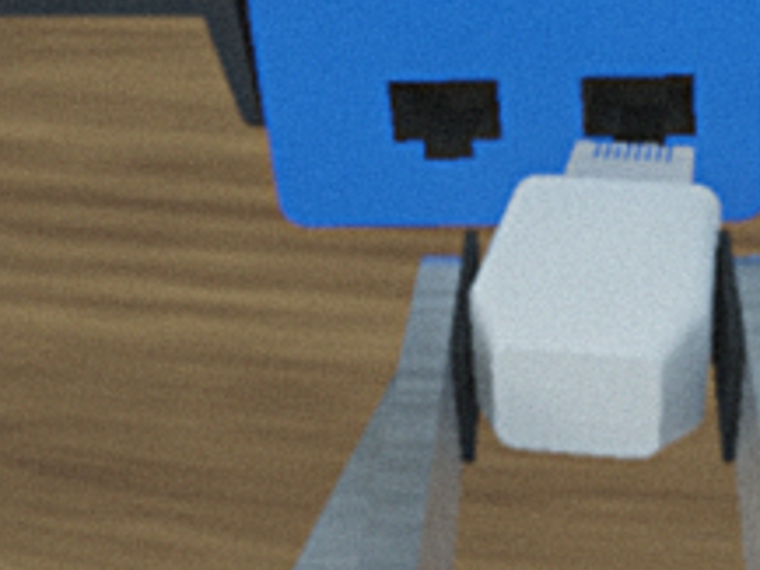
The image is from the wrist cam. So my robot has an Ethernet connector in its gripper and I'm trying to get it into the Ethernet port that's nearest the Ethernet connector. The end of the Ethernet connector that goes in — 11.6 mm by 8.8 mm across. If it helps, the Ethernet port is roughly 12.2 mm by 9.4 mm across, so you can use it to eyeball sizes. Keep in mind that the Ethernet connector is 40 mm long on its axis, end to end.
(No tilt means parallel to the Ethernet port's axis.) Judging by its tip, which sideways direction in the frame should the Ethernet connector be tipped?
Left
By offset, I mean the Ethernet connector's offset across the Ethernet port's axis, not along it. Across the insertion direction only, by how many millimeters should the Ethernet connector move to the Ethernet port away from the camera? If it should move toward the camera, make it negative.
-2.9 mm
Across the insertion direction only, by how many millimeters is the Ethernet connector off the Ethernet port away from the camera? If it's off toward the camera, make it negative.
+2.9 mm
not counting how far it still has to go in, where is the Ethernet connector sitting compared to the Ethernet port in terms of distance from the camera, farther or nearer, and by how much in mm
farther, 2.9 mm
